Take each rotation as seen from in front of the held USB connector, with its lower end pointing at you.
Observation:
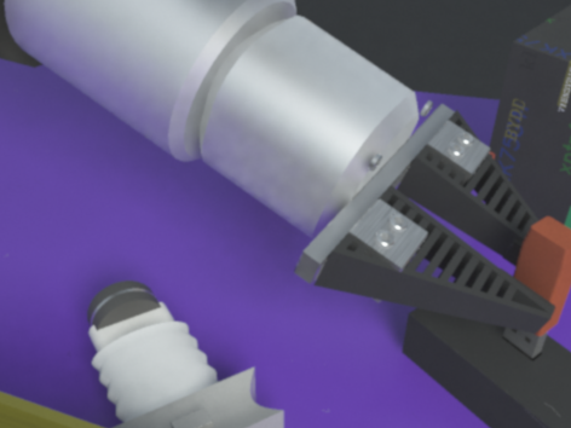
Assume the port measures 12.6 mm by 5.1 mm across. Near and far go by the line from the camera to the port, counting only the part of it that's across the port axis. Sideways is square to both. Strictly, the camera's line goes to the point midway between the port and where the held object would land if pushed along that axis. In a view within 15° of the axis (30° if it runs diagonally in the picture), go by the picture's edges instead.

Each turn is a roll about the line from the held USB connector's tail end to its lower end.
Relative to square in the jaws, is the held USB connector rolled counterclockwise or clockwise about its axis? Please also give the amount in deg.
Counterclockwise, 20 degrees
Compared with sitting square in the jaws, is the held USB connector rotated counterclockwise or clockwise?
Counterclockwise
